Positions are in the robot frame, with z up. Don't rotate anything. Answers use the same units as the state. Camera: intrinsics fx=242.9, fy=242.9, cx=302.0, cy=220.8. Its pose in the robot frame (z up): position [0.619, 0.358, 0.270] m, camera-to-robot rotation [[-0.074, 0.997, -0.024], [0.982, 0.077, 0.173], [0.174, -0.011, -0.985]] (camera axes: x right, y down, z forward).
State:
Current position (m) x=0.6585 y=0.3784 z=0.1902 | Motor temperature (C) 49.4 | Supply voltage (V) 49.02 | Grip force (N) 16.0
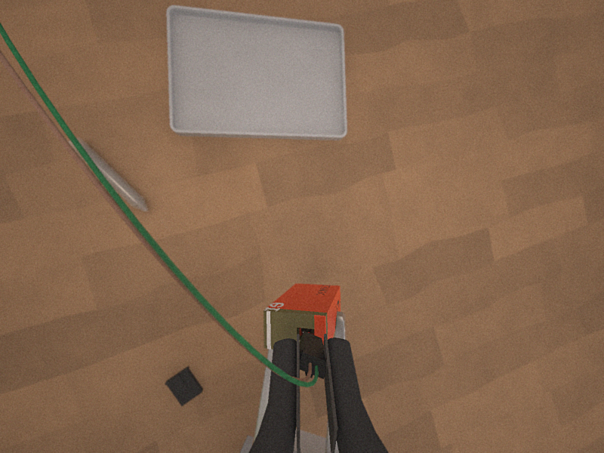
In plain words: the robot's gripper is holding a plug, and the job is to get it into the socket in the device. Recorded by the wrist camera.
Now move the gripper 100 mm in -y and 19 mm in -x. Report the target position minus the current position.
x=-0.0190 y=-0.1000 z=0.0000
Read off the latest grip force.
16.0 N
